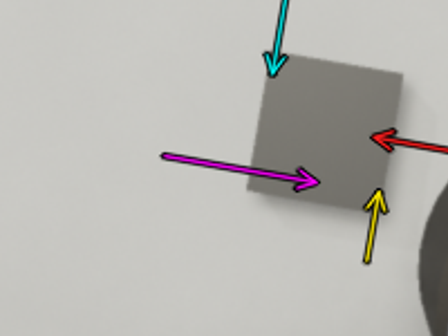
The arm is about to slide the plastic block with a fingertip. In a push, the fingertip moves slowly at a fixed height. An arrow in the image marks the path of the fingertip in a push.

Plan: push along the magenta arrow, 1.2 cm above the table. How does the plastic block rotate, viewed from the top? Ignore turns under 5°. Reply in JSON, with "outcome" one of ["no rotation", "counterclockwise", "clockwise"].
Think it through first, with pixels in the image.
The push goes from (164, 155) to (315, 182).
In the image, it goes mostly right.
The center of mass is at (325, 130).
The push's line passes below the center of mass.
Pushing right, below the center of mass, turns it counterclockwise.
Answer: {"outcome": "counterclockwise"}
